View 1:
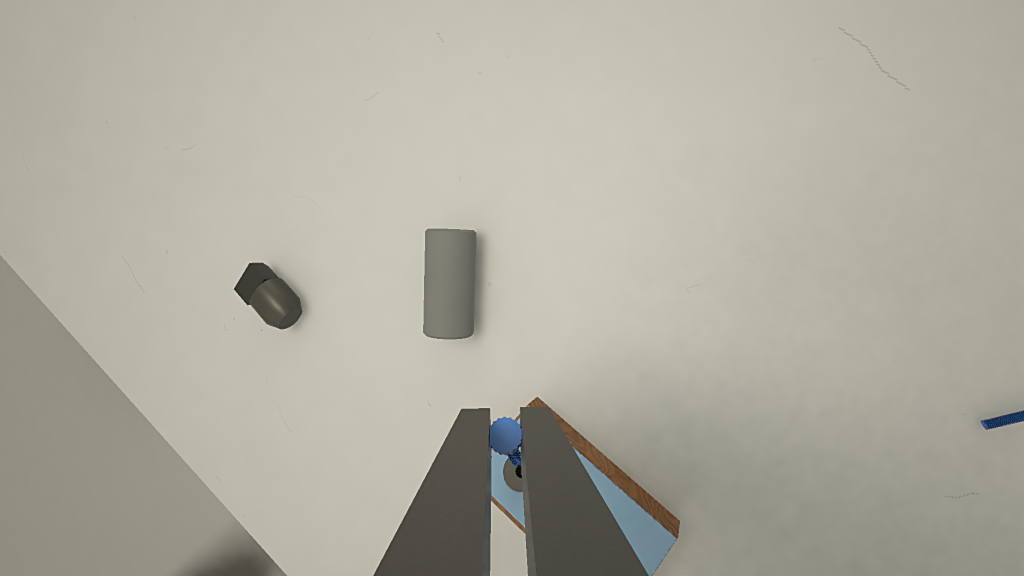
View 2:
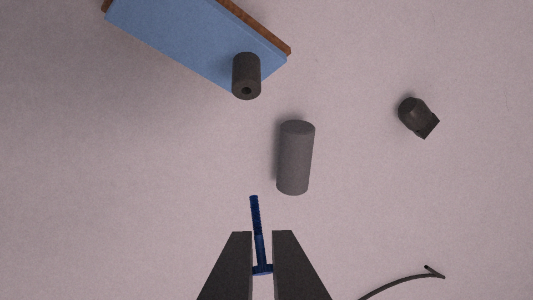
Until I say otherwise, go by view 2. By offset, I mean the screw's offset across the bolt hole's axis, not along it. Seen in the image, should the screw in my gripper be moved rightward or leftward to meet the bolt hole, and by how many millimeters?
Leftward, 2.6 mm
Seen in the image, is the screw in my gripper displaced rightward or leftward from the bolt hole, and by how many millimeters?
Rightward, 2.6 mm
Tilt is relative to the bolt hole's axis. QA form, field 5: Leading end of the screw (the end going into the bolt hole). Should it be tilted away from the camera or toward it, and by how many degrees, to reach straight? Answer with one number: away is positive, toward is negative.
6.7°
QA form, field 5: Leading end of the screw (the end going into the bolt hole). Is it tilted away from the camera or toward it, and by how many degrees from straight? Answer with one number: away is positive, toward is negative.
-6.7°
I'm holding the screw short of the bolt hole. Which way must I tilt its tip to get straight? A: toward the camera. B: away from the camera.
B
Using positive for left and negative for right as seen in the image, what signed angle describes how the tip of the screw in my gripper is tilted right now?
6.7°
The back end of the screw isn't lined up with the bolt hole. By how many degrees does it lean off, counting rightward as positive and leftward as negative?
+6.7°
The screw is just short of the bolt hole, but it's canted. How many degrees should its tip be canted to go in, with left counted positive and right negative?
-6.7°
